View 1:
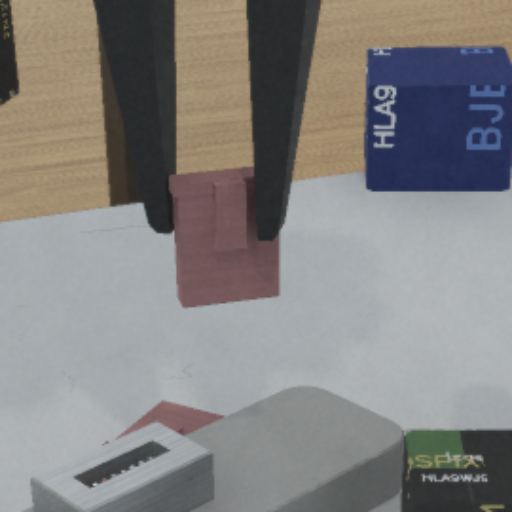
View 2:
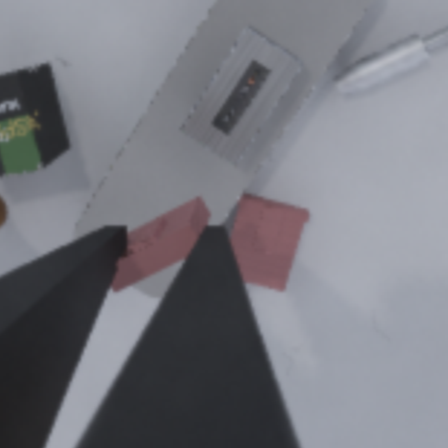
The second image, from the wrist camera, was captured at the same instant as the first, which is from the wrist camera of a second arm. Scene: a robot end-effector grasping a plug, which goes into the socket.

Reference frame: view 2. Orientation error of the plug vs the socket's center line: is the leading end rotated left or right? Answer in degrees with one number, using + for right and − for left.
0
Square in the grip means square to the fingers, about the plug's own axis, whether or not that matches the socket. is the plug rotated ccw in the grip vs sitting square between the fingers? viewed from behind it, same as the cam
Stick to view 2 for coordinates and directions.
yes
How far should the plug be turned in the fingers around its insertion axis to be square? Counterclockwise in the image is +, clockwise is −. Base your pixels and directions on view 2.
-28°
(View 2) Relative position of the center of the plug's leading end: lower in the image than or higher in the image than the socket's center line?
lower
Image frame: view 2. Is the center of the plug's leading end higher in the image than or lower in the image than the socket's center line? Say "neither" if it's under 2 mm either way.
lower
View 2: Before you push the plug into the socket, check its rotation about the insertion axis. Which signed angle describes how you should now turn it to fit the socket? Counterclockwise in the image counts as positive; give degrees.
+29°
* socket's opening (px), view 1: x=122, y=463
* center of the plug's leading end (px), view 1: x=228, y=297
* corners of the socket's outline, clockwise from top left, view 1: x=72, y=477, x=152, y=440, x=170, y=450, x=90, y=488
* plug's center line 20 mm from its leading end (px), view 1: x=225, y=186
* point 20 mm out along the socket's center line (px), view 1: x=114, y=358
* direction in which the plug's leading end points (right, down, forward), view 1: [0.03, 0.86, 0.52]
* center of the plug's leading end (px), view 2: x=169, y=223
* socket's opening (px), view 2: x=240, y=97
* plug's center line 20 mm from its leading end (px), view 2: x=153, y=256
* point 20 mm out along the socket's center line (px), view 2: x=234, y=111
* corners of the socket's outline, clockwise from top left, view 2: x=253, y=58, x=271, y=71, x=228, y=135, x=210, y=124
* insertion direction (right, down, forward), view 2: [0.00, -0.23, 0.97]
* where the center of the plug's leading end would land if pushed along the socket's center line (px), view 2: x=183, y=194
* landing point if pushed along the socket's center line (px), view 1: x=231, y=409
